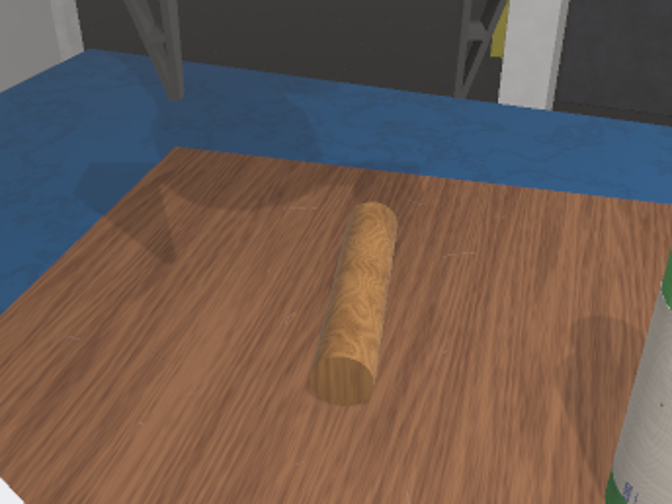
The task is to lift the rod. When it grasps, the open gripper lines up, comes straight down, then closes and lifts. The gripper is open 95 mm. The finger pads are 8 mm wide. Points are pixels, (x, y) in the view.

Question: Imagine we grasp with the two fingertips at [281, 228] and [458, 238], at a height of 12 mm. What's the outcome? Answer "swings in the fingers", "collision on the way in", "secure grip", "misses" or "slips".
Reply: secure grip
